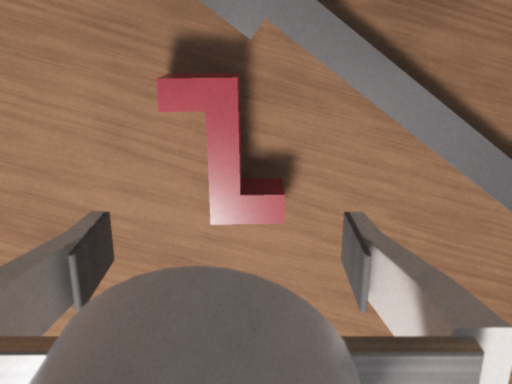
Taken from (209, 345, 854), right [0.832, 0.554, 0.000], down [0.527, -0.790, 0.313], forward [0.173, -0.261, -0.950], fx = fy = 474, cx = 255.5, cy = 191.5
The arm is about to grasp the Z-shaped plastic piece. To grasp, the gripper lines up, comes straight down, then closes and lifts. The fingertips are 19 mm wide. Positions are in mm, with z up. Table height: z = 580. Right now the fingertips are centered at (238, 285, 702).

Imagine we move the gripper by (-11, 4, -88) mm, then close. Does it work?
No.

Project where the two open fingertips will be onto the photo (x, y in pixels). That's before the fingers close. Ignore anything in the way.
(147, 150) and (301, 151)

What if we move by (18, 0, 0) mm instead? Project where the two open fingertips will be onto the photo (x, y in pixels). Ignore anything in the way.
(158, 262) and (383, 262)

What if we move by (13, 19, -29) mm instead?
(183, 187) and (383, 187)

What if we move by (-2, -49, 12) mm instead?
(29, 354) and (257, 354)

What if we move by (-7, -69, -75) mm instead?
(80, 272) and (230, 272)

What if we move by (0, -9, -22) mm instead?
(118, 230) and (318, 230)

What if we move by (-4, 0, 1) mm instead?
(102, 230) and (333, 231)

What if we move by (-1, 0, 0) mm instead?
(110, 234) and (339, 234)
